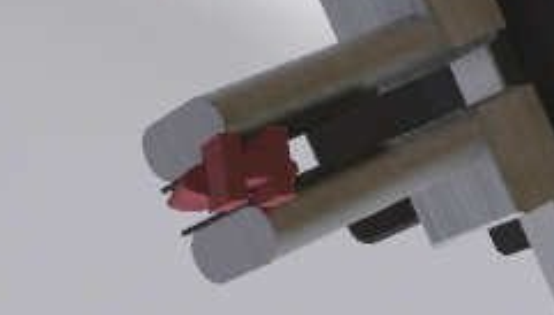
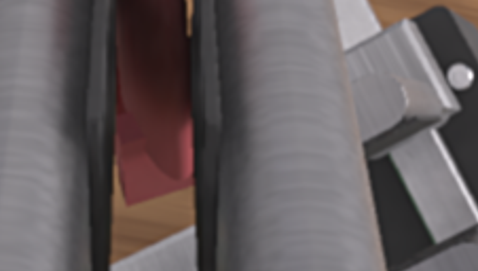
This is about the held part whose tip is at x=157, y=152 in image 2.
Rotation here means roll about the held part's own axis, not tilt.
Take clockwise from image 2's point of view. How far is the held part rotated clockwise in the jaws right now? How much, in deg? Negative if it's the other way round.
-18
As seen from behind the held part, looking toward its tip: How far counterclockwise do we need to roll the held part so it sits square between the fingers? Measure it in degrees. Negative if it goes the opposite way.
-18
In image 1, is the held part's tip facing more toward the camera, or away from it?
toward
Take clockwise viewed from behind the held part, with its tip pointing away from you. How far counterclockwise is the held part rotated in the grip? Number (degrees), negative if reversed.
18
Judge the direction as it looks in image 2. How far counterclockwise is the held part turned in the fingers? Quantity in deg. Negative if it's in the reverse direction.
18
